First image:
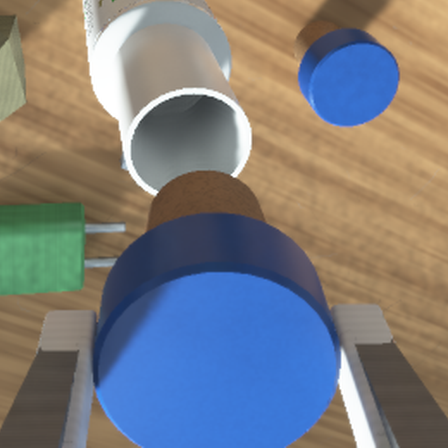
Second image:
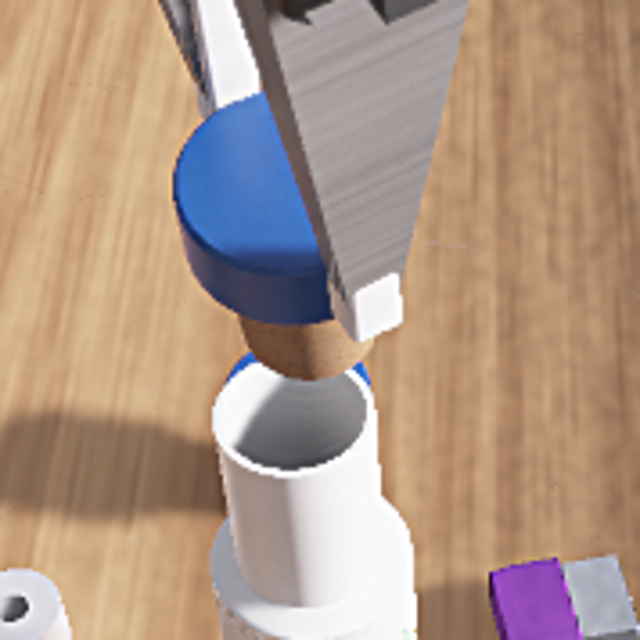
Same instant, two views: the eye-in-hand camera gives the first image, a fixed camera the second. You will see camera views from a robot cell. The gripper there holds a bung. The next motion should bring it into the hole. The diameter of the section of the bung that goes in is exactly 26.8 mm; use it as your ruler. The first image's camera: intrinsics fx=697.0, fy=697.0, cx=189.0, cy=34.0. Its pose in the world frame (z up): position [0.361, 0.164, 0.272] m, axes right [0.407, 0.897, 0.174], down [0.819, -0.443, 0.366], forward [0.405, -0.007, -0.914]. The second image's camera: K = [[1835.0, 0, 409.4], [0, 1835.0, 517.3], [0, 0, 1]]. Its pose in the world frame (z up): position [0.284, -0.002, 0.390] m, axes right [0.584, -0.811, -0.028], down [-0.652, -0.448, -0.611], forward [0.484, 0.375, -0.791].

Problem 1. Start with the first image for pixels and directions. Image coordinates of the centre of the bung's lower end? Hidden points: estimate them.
(204, 221)

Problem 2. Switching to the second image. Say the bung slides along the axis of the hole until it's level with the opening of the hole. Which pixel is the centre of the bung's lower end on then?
(318, 404)

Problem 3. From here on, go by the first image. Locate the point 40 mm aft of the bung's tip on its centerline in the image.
(217, 367)

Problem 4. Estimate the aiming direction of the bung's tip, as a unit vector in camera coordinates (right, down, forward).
[-0.03, -0.29, 0.96]

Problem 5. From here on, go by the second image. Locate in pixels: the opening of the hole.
(293, 413)

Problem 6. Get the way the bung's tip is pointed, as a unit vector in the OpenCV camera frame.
[0.03, 0.47, 0.88]

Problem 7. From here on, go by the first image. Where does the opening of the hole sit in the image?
(188, 146)

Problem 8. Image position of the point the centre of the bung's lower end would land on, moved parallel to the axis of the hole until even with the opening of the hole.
(186, 165)

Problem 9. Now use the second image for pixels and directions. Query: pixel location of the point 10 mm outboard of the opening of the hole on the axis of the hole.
(289, 377)

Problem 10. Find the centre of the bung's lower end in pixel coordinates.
(310, 323)

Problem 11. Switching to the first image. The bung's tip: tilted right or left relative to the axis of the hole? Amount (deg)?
right, 7°

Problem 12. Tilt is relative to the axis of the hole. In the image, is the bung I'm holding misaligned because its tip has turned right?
Yes

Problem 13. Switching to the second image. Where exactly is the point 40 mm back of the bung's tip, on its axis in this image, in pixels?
(291, 180)

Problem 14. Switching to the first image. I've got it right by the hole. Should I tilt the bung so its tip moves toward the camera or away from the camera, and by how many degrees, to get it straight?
Tip toward the camera, 7°

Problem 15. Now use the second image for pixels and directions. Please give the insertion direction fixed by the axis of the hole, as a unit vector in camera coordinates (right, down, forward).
[0.03, 0.61, 0.79]

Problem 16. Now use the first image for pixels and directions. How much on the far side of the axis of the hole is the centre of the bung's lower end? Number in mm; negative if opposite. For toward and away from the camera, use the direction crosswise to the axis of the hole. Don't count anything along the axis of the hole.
4.7

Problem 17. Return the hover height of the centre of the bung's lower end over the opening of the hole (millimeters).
21.8 mm

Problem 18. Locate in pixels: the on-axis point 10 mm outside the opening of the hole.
(196, 169)
